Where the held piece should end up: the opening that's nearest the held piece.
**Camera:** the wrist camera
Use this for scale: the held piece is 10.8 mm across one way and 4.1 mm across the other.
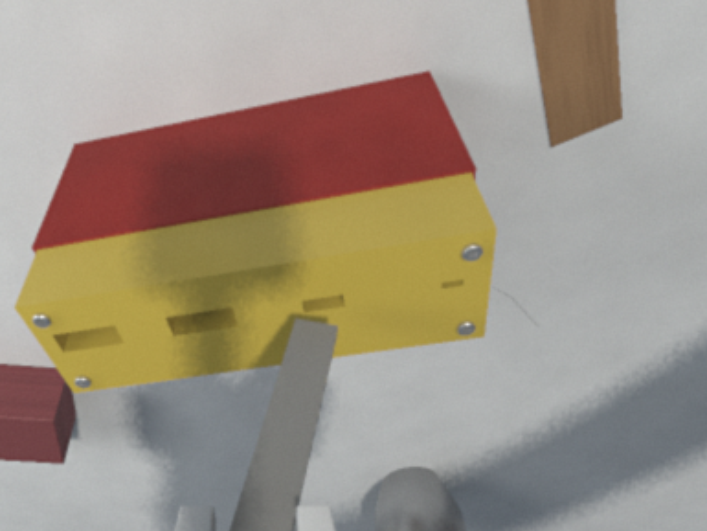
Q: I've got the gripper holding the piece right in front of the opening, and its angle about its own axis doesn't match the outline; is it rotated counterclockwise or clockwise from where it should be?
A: It's rotated 12° clockwise from where it should be.
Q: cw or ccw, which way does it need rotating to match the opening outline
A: ccw
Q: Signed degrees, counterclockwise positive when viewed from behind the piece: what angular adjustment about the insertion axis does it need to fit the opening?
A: +12
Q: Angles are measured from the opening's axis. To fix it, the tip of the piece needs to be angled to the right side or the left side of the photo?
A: It needs to be angled to the left side.
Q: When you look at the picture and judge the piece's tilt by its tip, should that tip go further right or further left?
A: The tip should go further left.
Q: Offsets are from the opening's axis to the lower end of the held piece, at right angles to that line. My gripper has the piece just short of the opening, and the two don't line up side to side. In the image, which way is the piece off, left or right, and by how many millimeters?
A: Left, 2 mm
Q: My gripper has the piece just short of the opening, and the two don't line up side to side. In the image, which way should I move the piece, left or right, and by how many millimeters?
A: Right, 2 mm
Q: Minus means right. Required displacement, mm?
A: -2 mm
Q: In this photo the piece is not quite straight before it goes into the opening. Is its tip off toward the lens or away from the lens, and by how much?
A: Away from the lens, 7°
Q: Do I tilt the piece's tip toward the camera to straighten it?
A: Yes.
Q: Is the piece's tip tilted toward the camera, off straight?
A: No.
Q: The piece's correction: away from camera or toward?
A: Away from the camera.
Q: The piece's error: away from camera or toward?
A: Toward the camera.
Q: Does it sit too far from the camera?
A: No.
